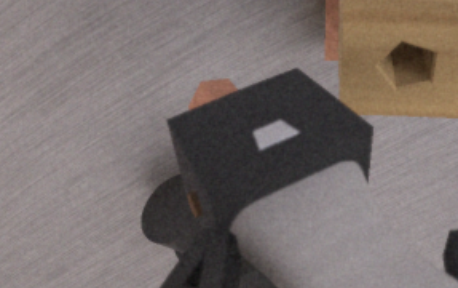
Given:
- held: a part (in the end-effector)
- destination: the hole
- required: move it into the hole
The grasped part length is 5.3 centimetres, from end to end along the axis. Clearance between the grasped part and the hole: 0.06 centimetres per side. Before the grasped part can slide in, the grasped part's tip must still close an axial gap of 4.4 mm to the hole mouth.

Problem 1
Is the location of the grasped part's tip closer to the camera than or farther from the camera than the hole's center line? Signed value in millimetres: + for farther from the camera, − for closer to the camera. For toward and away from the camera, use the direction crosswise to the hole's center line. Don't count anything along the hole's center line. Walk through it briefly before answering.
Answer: Tip at [210, 96], hole at [408, 67]
Gap along the axis ≈ 4.4 mm
Pushed straight in, it lands at [214, 81]
Its miss has a component of 20.4 px farther from the camera
Scale that way ≈ 4.71 px/mm
Offset = 20.4 / 4.71 = 4.3 mm
Answer: 4.3
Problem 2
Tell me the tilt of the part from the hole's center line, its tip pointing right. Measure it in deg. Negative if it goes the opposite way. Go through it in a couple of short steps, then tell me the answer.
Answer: Tip at [210, 96]
30 mm back along its center line: [302, 213]
If it were straight, that would be at [180, 236]
The difference has a component of 118.6 px right
At about 7.35 px/mm, that's 118.6 / 7.35 = 16.1 mm
Its tail end leans asin(16.1 / 30) = 32° that way, so its tip points left
Answer: -32
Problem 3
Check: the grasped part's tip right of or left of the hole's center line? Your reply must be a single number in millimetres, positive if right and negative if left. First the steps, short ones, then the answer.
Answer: Tip at [210, 96], hole at [408, 67]
Gap along the axis ≈ 4.4 mm
Pushed straight in, it lands at [214, 81]
Its miss has a component of 195.3 px left
Scale that way ≈ 5.88 px/mm
Offset = 195.3 / 5.88 = 33.2 mm
Answer: -33.2
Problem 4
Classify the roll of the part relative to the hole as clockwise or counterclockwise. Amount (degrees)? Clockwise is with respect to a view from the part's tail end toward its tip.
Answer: Counterclockwise, 1°
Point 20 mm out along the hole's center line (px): [422, 146]
